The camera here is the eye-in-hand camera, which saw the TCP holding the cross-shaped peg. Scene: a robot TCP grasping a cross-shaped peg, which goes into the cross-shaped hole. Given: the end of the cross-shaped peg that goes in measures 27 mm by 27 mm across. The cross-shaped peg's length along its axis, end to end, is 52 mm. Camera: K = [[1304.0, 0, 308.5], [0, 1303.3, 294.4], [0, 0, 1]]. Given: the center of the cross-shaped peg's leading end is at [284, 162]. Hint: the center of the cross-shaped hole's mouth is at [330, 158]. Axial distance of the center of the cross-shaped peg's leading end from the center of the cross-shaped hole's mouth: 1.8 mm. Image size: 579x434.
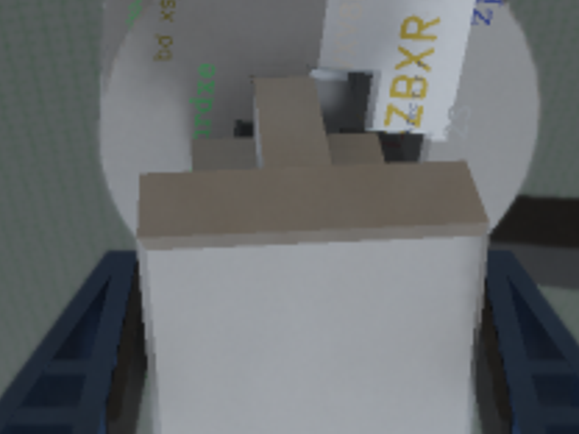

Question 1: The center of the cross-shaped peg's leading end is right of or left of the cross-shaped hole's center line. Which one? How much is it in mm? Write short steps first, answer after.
Tip at [284, 162], cross-shaped hole at [330, 158]
Gap along the axis ≈ 1.8 mm
Pushed straight in, it lands at [283, 155]
Its miss has a component of 45.3 px left
Scale that way ≈ 6.74 px/mm
Offset = 45.3 / 6.74 = 6.7 mm
Answer: Left, 6.7 mm

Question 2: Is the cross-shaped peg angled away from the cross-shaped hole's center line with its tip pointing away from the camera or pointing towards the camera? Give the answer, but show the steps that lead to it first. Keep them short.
If it were straight, the cross-shaped peg would be seen about 31° from end-on
It's seen about 28° from end-on
Its back end leans 31 - 28 = 3° towards the camera, so its tip points away from the camera
Answer: Away

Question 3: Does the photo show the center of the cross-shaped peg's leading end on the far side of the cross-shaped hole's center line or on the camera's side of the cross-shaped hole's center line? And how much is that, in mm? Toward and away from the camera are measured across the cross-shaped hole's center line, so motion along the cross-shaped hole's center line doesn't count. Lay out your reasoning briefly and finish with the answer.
Tip at [284, 162], cross-shaped hole at [330, 158]
Gap along the axis ≈ 1.8 mm
Pushed straight in, it lands at [283, 155]
Its miss has a component of 12.7 px towards the camera
Scale that way ≈ 5.83 px/mm
Offset = 12.7 / 5.83 = 2.2 mm
Answer: Camera's side, 2.2 mm

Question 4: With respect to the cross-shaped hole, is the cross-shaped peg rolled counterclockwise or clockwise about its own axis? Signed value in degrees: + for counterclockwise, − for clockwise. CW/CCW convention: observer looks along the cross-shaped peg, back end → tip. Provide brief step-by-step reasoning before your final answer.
Across its tip, its midline runs from [192, 165] to [376, 158]
Matched to the cross-shaped hole, that would run from [192, 155] to [375, 168]
So it's rolled about 7° counterclockwise
Answer: 7

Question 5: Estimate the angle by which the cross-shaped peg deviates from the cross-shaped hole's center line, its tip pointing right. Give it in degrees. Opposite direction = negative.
1

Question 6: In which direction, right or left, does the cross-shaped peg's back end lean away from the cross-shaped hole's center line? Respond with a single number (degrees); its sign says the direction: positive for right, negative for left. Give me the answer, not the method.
-1

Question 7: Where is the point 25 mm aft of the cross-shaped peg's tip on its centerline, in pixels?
[297, 252]

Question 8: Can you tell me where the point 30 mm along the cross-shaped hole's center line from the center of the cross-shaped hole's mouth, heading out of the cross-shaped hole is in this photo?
[359, 273]

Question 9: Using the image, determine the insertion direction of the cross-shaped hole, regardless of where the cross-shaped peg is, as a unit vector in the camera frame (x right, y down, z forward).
[-0.11, -0.58, 0.80]

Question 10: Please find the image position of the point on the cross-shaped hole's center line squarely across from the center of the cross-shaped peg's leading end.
[332, 164]

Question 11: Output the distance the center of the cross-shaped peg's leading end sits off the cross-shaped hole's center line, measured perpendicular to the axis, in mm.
7.1 mm
